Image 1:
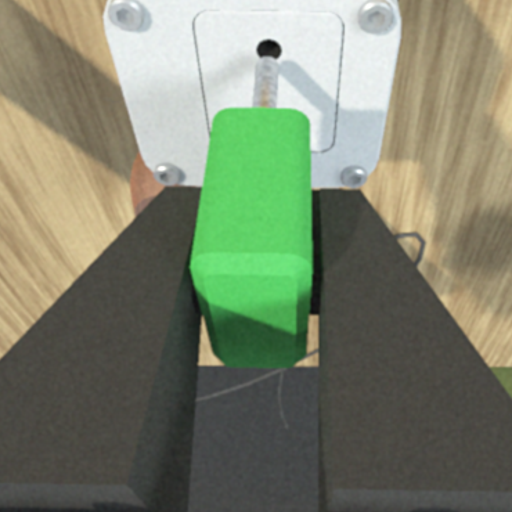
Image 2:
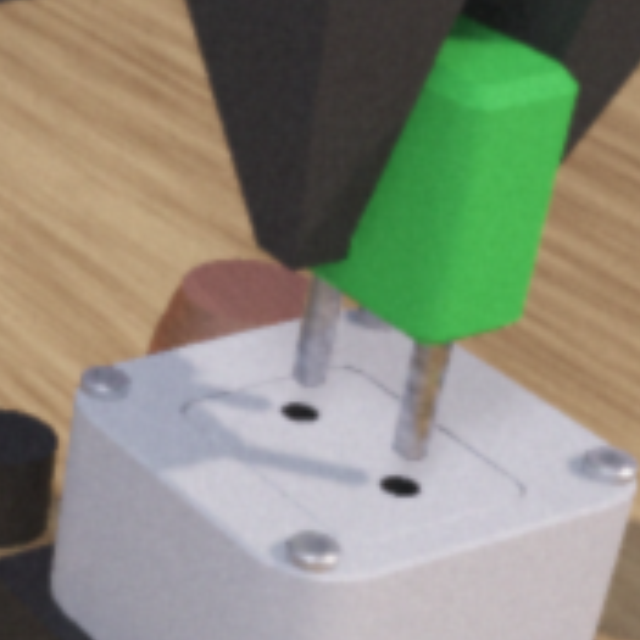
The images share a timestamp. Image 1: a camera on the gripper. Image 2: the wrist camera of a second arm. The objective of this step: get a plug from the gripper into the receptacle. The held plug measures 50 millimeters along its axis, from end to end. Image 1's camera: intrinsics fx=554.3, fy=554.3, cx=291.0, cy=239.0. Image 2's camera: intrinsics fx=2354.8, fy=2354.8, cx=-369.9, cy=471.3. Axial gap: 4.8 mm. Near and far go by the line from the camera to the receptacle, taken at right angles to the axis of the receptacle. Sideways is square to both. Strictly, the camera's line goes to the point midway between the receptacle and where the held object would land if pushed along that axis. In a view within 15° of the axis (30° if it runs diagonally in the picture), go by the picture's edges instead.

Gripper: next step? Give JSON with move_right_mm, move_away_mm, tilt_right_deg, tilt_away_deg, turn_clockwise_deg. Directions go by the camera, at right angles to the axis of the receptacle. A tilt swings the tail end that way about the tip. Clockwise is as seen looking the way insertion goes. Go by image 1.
{"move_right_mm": 0.1, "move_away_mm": 0.1, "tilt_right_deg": 0, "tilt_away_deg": 0, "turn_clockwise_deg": 0}
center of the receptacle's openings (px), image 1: (270, 90)
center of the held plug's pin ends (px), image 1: (268, 104)
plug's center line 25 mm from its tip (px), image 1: (263, 198)
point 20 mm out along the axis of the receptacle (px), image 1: (266, 158)
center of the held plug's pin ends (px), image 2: (357, 416)
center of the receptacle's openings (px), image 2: (349, 448)
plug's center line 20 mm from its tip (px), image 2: (386, 272)
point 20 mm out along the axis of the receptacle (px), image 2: (377, 307)
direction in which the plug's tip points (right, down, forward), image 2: [-0.01, 0.84, 0.54]
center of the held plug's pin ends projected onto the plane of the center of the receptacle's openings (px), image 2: (350, 449)
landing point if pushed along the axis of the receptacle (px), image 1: (269, 89)
